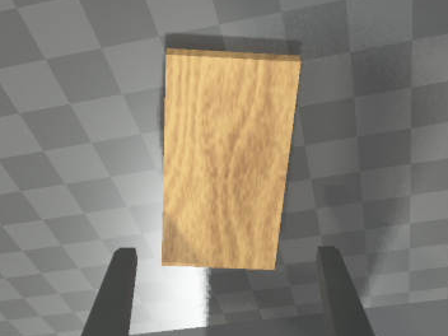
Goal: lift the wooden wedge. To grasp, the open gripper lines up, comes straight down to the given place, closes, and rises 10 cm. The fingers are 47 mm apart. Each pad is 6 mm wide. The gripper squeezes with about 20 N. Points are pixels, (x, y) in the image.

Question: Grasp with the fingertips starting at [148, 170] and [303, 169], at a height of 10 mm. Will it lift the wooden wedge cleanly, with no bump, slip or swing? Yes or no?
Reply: Yes
